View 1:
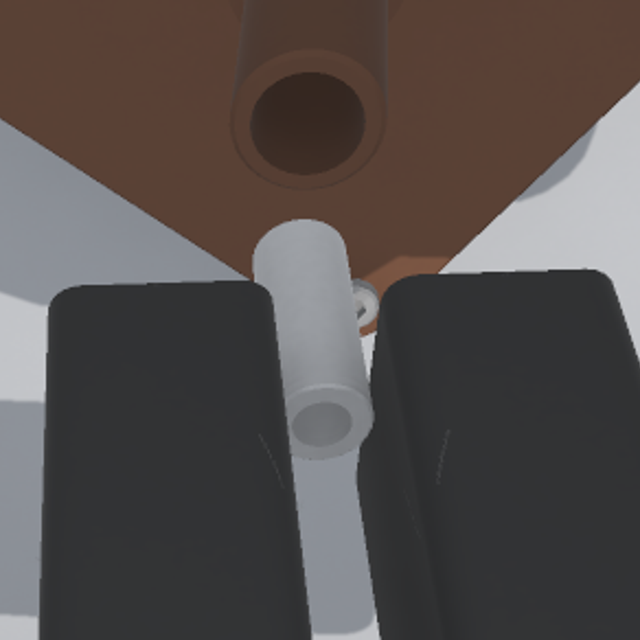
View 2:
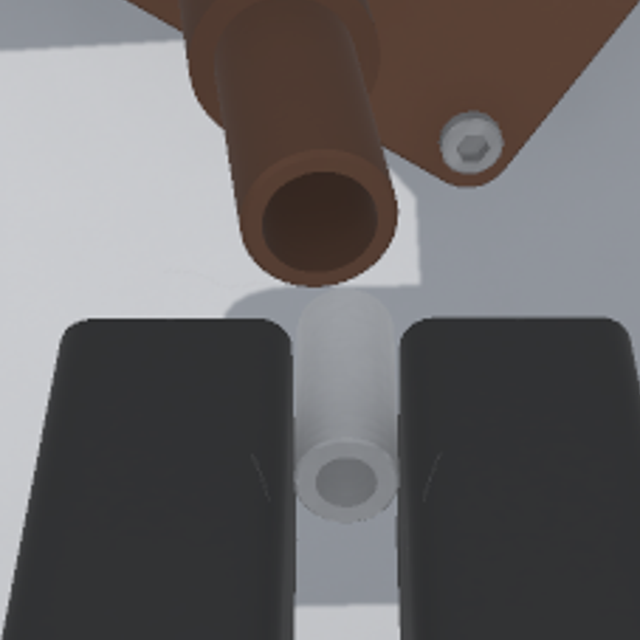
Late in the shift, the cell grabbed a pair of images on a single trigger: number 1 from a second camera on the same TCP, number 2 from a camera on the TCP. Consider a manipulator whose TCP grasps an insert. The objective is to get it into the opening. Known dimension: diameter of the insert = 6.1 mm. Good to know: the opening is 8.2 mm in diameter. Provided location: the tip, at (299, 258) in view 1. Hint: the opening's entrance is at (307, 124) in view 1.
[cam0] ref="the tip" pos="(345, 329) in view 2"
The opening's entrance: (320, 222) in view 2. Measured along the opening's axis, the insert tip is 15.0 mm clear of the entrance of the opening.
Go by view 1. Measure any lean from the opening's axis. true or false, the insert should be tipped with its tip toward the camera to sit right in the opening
false
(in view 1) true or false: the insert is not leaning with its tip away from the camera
true
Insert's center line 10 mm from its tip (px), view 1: (312, 355)
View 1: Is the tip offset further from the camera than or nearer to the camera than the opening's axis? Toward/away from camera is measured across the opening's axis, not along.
Further
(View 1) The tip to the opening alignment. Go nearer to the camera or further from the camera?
Nearer
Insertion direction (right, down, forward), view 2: [-0.13, -0.63, 0.77]
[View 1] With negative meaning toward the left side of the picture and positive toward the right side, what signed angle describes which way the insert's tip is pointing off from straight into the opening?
-7°
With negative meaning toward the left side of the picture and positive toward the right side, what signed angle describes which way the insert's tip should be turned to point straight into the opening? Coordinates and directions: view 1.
+7°
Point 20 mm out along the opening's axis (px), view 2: (356, 389)
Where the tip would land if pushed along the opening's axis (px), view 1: (306, 139)
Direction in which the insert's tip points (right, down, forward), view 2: [-0.01, -0.60, 0.80]
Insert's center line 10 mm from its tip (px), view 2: (346, 418)
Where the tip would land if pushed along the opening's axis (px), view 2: (318, 208)
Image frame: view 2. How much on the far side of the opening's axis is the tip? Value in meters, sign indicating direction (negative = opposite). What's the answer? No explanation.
-0.0012
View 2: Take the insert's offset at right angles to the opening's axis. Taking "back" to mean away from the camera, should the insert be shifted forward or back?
back
